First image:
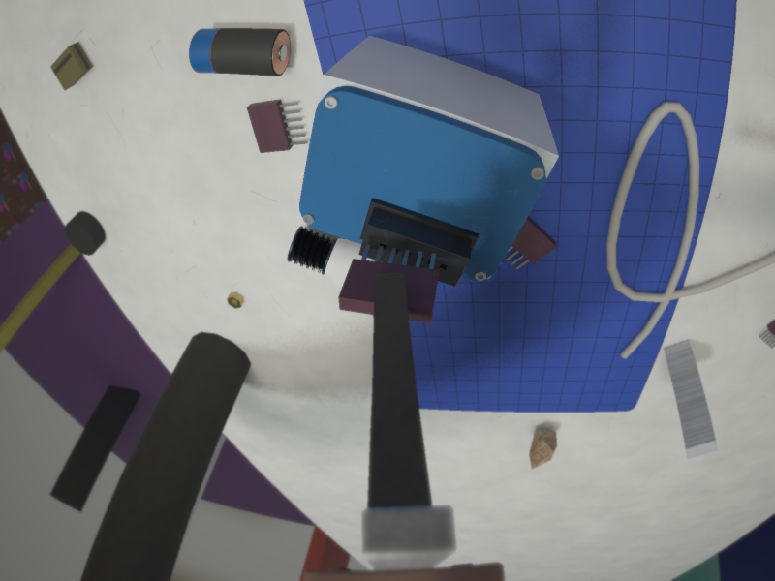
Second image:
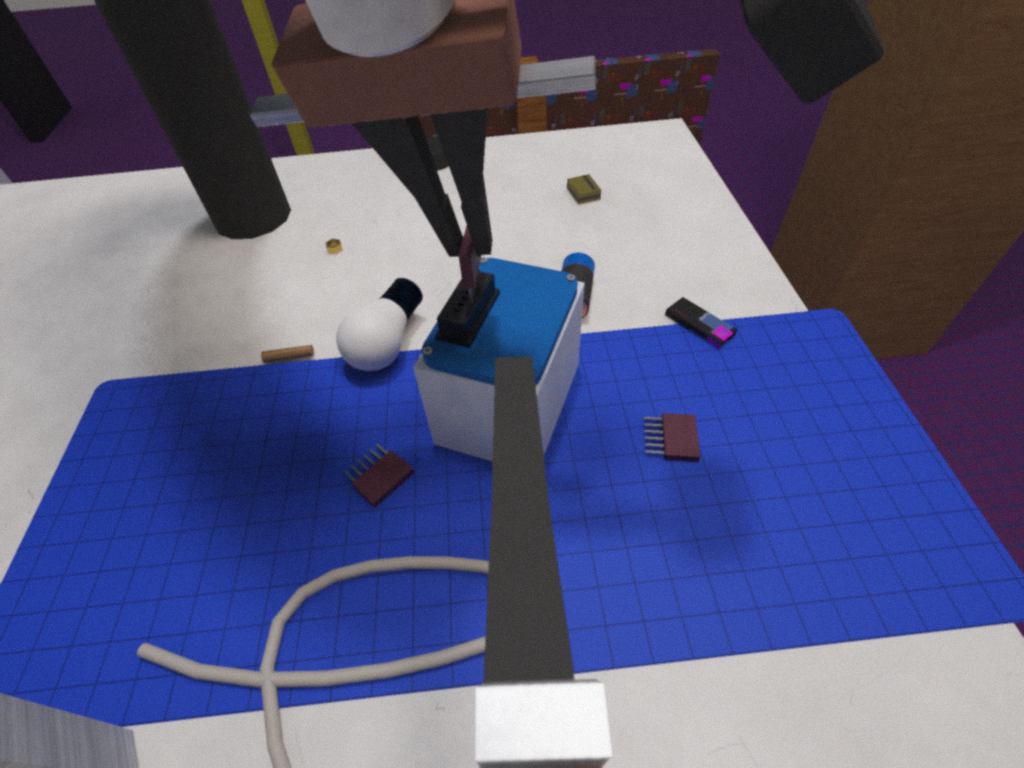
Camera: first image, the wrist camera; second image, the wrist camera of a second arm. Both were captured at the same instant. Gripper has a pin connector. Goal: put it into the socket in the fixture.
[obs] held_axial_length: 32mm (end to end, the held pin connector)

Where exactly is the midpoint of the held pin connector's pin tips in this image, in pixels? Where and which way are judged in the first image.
x=400, y=250

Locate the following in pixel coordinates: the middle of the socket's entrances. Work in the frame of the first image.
x=413, y=257

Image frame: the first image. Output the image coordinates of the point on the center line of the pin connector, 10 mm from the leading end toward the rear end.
x=396, y=267

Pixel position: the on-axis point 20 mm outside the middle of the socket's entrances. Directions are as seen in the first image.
x=404, y=292

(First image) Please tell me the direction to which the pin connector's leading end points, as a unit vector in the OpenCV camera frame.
[0.19, -0.69, 0.70]

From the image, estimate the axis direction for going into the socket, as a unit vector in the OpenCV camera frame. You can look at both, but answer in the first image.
[0.19, -0.69, 0.70]

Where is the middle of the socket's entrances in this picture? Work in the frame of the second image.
x=466, y=294

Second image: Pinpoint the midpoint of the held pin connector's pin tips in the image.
x=475, y=286

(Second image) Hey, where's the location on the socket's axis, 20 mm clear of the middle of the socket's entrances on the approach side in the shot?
x=462, y=265

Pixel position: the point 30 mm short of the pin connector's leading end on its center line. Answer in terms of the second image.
x=469, y=240

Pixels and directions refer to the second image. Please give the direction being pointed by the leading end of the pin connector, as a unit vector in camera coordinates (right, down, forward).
[0.04, 0.64, 0.77]

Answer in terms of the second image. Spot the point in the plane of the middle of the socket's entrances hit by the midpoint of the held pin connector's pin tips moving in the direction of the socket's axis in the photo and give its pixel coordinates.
x=475, y=289

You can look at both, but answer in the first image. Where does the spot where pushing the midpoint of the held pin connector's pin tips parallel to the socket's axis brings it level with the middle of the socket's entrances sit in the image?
x=401, y=246

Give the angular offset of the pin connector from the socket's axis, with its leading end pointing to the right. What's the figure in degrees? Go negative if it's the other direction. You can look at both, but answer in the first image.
0

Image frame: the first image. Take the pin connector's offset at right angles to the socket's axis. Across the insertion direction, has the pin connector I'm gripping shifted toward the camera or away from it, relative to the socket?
It has shifted toward the camera.

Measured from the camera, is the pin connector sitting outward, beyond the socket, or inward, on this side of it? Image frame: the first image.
Inward

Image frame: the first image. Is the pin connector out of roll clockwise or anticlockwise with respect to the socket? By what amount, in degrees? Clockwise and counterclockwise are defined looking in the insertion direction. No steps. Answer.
Anticlockwise, 14°

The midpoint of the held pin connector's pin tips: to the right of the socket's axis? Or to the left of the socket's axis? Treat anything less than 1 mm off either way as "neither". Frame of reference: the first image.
Left

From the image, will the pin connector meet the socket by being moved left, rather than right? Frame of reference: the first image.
No
